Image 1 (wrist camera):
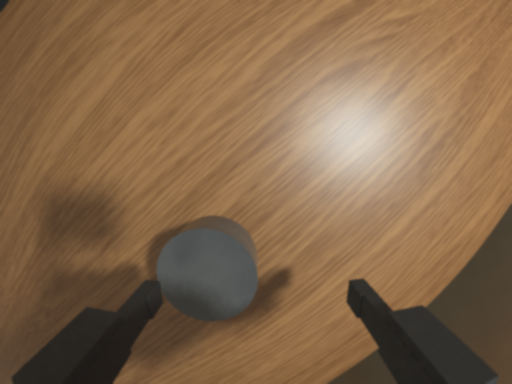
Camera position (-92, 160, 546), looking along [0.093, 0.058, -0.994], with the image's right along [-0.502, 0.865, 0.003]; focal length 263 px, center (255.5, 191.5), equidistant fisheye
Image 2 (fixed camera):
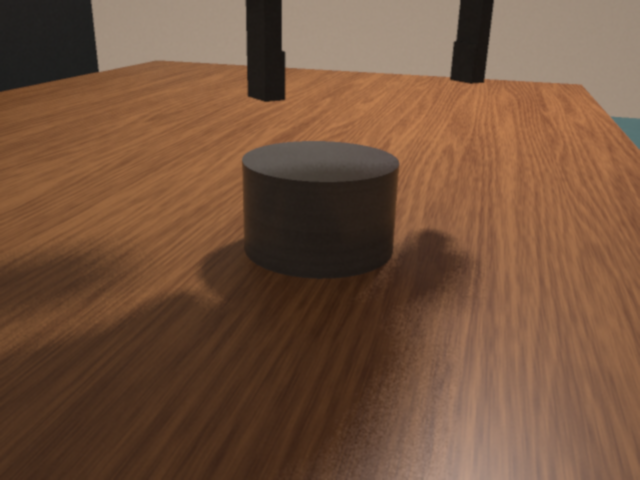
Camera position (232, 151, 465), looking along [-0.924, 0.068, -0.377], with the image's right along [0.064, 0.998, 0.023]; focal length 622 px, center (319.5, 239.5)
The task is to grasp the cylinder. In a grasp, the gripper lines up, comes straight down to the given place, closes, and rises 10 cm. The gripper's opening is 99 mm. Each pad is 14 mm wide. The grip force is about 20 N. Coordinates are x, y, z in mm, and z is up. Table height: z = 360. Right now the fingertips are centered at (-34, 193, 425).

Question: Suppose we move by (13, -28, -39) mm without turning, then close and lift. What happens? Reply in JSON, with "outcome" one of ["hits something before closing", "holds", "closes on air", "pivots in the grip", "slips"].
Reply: {"outcome": "holds"}

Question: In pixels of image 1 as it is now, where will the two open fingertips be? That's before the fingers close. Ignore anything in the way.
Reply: (139, 258) and (284, 262)
